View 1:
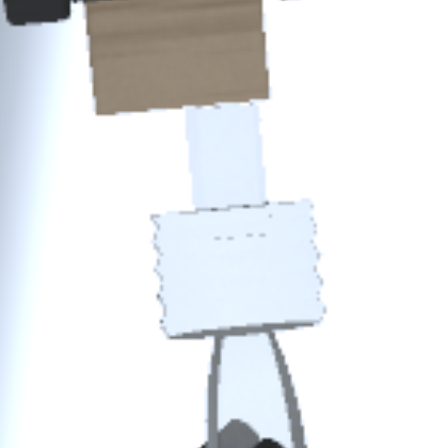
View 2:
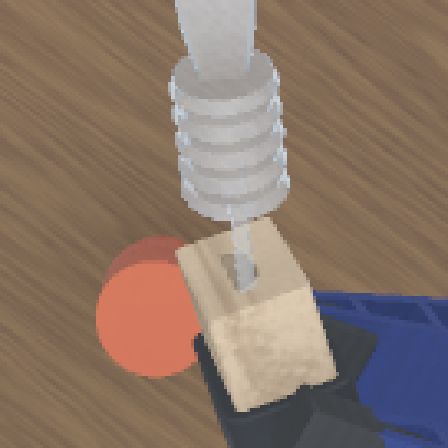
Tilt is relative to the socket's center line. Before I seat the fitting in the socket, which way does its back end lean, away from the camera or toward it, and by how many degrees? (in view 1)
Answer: Toward the camera, by 10 degrees.
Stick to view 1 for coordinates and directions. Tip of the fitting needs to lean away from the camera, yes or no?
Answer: No
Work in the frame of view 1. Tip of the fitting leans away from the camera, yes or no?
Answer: Yes
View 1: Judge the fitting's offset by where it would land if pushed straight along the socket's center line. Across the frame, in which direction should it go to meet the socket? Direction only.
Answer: left
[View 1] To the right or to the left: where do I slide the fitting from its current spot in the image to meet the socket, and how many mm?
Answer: To the left, 4.1 mm
